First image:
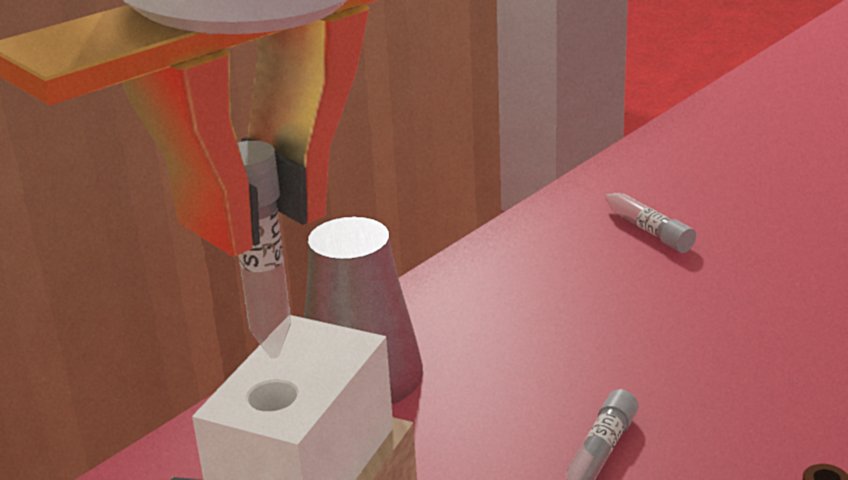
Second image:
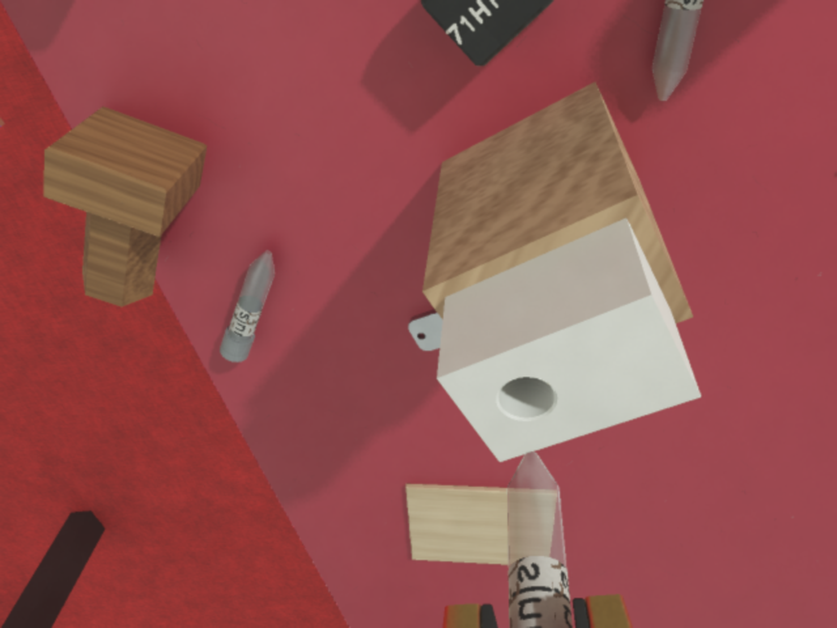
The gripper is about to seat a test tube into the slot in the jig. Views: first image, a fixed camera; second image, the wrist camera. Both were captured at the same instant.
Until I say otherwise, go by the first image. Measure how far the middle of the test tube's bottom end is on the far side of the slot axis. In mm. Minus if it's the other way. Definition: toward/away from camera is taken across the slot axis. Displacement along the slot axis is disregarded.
-2.6

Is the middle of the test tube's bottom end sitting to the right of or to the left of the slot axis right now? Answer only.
Right
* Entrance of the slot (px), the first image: (272, 395)
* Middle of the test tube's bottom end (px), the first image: (274, 355)
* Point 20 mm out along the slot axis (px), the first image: (263, 334)
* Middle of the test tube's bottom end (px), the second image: (530, 455)
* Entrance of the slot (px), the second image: (526, 399)
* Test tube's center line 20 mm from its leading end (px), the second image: (535, 531)
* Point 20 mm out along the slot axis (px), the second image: (530, 464)
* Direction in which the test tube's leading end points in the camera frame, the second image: [0.09, -0.59, 0.80]
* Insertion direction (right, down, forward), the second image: [0.09, -0.59, 0.80]
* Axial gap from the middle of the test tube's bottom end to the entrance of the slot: 14.6 mm
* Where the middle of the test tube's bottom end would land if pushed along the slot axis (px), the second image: (528, 409)
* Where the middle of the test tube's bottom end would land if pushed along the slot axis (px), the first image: (280, 399)
